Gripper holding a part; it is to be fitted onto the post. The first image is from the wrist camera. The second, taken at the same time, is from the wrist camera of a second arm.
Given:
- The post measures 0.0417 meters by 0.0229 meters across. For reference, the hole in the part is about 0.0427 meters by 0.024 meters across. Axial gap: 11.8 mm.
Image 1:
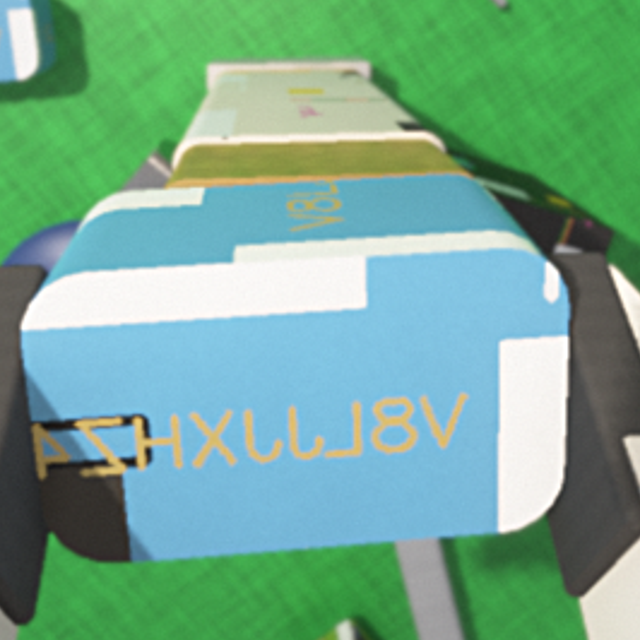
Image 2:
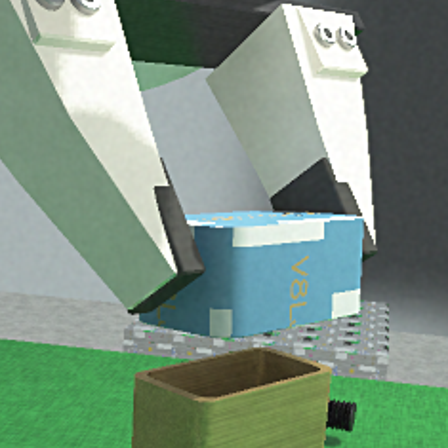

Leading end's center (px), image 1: [295, 299]
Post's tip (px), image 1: [323, 261]
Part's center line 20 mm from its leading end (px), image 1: [303, 402]
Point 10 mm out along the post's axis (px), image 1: [329, 291]
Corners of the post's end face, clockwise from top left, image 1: [157, 180], [482, 171], [479, 339], [164, 352]
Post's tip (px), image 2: [236, 371]
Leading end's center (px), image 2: [252, 316]
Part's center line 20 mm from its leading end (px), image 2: [255, 223]
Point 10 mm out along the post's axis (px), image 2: [239, 326]
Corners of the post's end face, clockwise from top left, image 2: [127, 374], [262, 345], [338, 369], [203, 404]
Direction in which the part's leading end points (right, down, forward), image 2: [-0.02, 0.97, 0.22]
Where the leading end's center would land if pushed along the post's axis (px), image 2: [249, 368]
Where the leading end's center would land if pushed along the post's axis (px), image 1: [291, 263]

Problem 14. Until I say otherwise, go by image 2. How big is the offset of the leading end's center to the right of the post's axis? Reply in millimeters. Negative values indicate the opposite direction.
2.7

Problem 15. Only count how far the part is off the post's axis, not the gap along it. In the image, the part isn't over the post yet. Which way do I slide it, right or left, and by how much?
Left, 2.7 mm

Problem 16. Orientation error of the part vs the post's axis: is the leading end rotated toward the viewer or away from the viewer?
Toward

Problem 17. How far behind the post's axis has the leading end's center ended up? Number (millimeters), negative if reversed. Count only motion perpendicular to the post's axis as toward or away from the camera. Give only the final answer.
3.0

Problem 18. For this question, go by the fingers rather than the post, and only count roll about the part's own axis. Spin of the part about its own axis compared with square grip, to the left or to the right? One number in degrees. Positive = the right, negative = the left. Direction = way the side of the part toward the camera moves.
2.4

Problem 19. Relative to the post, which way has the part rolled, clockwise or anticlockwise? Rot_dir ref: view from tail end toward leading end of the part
Anticlockwise

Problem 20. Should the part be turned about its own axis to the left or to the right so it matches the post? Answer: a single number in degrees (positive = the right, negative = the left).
-1.8
